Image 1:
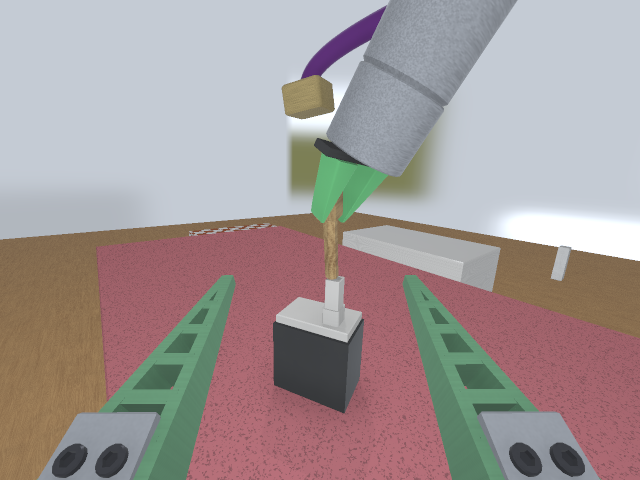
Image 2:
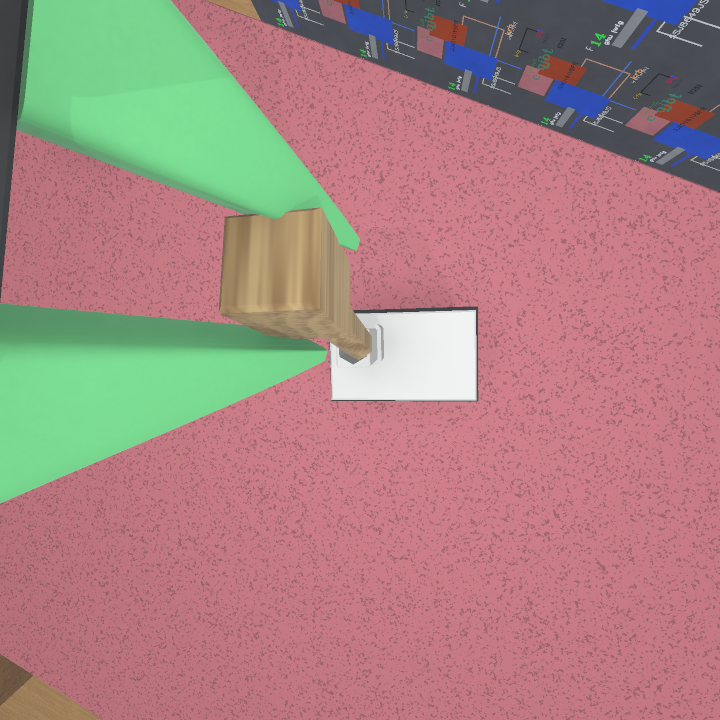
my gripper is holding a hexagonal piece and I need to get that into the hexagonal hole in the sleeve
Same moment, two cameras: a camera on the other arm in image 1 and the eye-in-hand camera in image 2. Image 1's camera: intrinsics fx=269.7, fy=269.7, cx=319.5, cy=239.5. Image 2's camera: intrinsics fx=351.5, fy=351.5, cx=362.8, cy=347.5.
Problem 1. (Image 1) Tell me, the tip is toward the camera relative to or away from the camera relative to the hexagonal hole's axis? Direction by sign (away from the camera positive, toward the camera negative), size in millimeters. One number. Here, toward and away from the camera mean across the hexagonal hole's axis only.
-0.5
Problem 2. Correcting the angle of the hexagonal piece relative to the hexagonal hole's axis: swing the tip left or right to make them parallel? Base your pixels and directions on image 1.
left
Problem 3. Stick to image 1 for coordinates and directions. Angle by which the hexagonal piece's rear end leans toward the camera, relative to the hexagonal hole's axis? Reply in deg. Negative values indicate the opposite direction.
12
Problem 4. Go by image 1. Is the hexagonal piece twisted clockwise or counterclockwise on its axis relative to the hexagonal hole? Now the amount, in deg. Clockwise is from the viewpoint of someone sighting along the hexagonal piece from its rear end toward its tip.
counterclockwise, 1°
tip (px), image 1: (331, 276)
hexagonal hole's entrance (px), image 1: (335, 278)
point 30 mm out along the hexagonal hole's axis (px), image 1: (336, 249)
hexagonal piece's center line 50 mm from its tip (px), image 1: (330, 229)
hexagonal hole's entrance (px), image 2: (352, 348)
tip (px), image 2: (358, 344)
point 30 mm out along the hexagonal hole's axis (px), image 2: (337, 354)
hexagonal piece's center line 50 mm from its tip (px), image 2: (327, 314)
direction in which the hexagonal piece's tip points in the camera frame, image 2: [0.16, 0.16, 0.97]
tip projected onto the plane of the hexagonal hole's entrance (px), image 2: (359, 344)
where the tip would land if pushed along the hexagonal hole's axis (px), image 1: (331, 278)
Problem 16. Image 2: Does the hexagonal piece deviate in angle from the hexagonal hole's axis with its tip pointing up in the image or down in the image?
down
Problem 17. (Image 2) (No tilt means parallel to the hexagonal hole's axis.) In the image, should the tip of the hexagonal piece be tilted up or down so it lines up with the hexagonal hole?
up
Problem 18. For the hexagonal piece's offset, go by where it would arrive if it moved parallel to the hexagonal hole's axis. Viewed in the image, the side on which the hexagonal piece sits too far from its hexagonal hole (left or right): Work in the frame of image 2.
Right
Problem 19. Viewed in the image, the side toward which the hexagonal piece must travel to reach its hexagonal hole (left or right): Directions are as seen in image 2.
Left
